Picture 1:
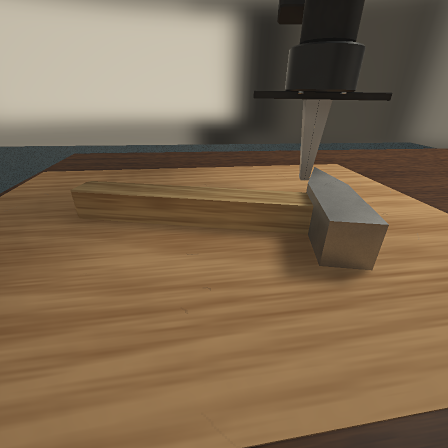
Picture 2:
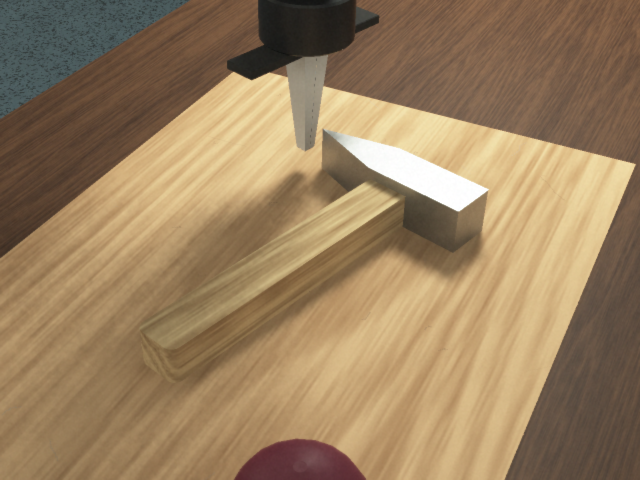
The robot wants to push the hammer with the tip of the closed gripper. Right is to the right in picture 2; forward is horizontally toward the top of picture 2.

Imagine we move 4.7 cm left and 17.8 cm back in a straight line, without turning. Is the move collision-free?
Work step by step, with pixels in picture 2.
Path of the gripper's tip: (305, 147) to (209, 327)
Height above the table: 1.5 cm to 1.5 cm
After 13.0 cm, a finger hits the hammer at (254, 252).
Answer: No
